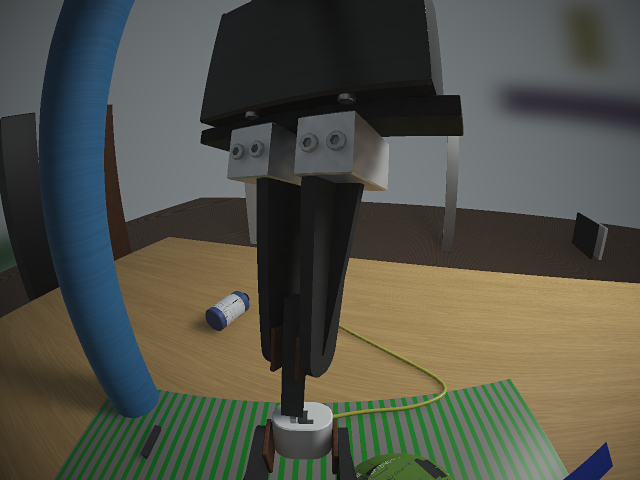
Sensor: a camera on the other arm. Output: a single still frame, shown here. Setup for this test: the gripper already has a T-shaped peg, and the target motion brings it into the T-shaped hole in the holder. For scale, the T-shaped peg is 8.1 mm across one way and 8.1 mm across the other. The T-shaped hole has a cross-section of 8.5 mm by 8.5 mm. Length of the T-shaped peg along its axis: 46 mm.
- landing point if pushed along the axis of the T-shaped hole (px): (293, 412)
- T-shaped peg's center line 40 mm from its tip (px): (297, 312)

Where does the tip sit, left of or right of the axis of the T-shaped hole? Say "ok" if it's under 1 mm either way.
left

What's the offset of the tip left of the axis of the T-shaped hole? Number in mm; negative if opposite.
3.2
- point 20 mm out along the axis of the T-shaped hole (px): (300, 372)
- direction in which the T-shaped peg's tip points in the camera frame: [-0.06, 1.00, 0.05]

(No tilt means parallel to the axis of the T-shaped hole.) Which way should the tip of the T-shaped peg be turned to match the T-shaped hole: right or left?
Right
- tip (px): (293, 410)

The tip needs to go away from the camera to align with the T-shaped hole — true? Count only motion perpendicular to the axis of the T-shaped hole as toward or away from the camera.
no

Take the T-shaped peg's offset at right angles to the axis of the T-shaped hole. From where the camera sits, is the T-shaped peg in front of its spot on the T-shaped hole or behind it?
behind

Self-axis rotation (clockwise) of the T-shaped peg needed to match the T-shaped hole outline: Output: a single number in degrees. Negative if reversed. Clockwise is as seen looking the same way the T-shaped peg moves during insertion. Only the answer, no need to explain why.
-2.4

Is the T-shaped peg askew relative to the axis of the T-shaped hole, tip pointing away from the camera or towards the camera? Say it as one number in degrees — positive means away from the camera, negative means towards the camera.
-0.9

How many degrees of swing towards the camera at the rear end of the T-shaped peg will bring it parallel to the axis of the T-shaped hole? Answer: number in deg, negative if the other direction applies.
0.9
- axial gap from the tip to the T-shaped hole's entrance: 1.1 mm
